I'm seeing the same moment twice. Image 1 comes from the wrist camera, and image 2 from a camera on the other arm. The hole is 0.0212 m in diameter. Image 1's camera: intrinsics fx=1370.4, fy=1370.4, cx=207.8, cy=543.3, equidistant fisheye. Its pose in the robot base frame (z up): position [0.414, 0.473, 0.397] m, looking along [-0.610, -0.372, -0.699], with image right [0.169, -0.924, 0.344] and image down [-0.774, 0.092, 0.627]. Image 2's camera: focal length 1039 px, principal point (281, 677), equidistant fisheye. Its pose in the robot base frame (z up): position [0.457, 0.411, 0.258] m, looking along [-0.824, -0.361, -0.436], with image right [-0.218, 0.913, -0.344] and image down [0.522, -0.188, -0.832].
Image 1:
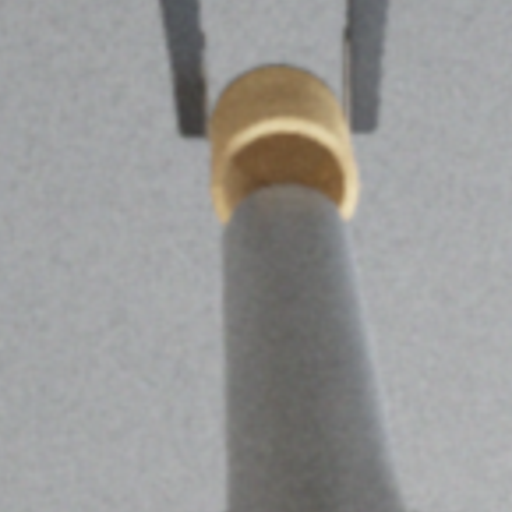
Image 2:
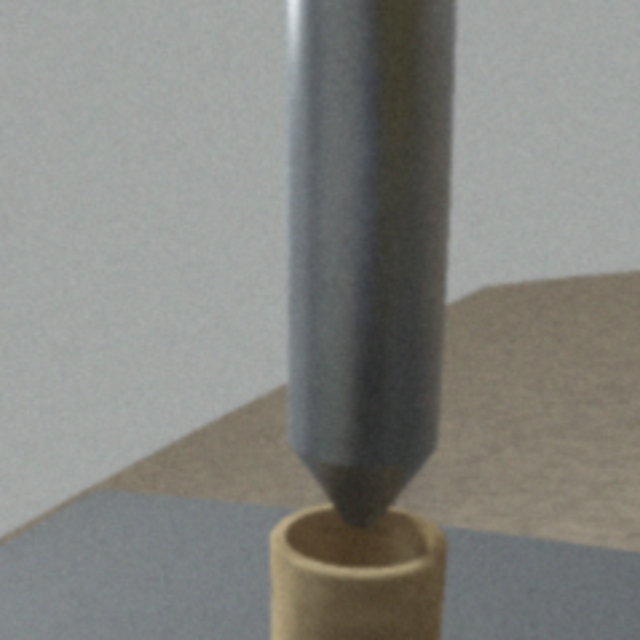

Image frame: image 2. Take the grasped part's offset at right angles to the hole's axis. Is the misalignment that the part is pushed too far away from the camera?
Yes

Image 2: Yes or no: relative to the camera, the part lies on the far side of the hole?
Yes

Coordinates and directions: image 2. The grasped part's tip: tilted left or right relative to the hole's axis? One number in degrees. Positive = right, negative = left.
0
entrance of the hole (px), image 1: (284, 187)
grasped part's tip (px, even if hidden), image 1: (282, 212)
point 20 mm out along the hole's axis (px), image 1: (289, 238)
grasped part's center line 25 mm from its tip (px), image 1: (290, 278)
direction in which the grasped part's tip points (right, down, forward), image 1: [0.00, -0.61, 0.79]
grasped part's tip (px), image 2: (360, 521)
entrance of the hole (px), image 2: (359, 535)
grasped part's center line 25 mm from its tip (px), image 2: (365, 353)
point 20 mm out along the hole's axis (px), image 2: (364, 399)
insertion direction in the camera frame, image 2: [0.00, 0.84, 0.54]
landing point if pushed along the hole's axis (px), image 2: (360, 522)
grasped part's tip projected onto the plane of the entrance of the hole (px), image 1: (282, 212)

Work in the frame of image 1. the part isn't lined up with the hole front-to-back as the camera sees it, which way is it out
back, away from the camera

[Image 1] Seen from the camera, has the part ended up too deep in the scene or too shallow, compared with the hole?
Too deep
